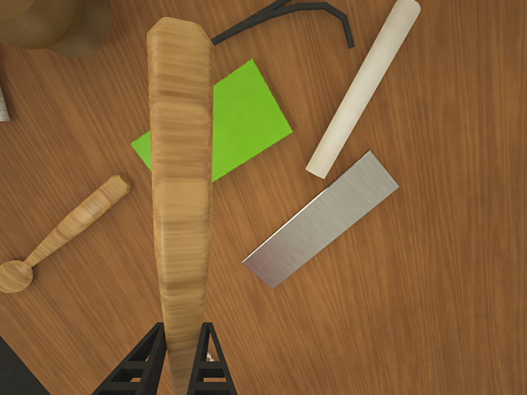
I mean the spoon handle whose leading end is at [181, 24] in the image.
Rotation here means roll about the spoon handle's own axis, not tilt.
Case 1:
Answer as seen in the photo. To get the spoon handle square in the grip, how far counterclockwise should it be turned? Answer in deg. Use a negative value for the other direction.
+18

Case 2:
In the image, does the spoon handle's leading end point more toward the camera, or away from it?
Away

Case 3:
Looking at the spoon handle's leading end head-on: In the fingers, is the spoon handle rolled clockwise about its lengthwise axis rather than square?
No

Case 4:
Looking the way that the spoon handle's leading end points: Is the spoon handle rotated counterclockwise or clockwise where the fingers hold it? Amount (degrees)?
Clockwise, 18°

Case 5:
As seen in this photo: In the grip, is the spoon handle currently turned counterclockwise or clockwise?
Clockwise
